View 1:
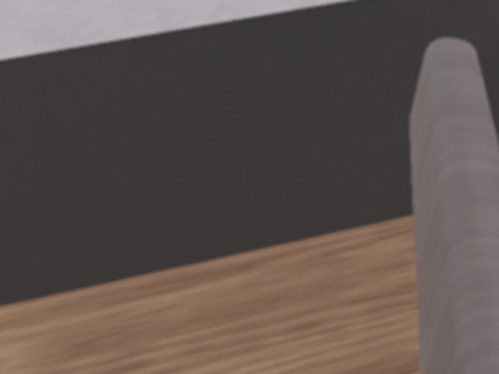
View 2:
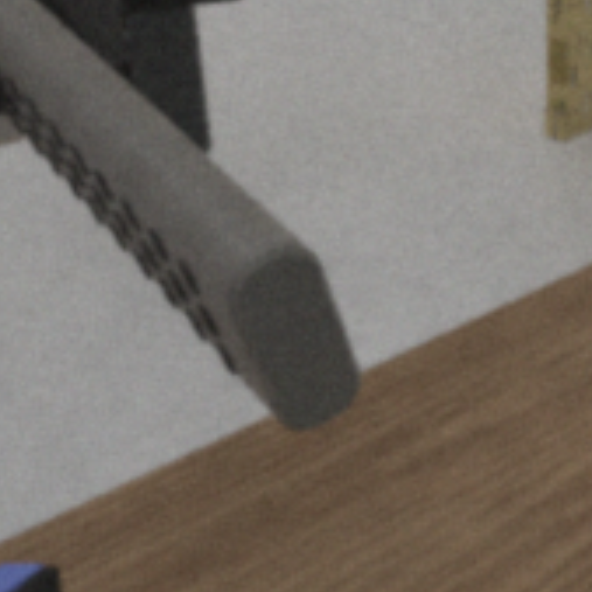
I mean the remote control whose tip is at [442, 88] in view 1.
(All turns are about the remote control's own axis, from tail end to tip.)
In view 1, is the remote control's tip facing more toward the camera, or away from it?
Away
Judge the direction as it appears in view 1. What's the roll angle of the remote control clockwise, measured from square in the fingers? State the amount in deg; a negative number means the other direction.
16
